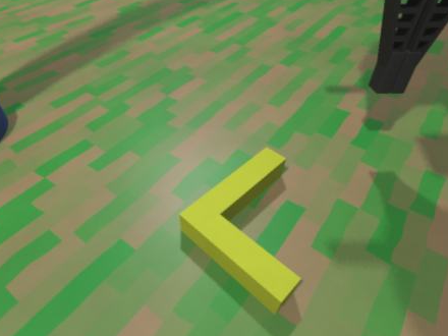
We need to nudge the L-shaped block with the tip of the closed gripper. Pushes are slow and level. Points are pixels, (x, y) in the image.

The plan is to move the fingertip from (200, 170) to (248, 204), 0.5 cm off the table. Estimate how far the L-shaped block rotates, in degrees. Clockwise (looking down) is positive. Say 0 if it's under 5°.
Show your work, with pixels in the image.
In the image, it goes mostly right.
The center of mass is at (239, 217).
The push's line passes above the center of mass.
Pushing right, above the center of mass, turns it clockwise.
Answer: 23
